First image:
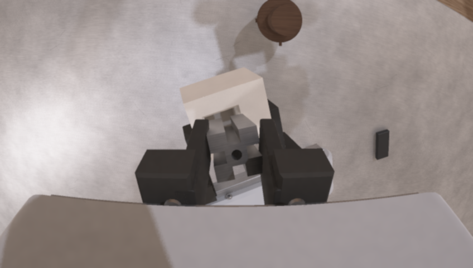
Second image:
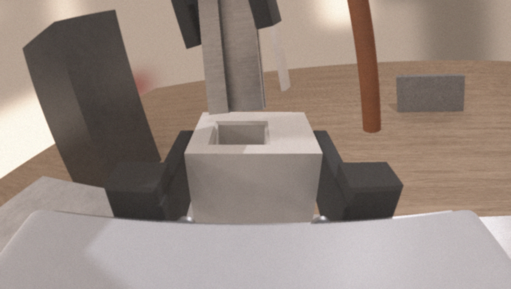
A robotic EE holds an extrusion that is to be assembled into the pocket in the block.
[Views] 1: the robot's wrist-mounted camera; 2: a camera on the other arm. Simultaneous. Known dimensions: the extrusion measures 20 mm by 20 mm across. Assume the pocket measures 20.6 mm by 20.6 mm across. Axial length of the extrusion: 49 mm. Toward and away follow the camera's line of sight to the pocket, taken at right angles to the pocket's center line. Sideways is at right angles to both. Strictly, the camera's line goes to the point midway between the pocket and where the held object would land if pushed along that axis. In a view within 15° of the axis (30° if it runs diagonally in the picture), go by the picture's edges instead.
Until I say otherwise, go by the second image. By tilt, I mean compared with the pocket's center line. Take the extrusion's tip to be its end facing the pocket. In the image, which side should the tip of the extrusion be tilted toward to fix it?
Left
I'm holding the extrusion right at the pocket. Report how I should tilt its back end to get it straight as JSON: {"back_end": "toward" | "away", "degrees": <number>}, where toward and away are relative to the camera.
{"back_end": "toward", "degrees": 17}
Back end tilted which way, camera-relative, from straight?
Away from the camera.
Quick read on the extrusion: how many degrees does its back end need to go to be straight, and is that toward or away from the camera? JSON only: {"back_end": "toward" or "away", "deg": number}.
{"back_end": "toward", "deg": 17}
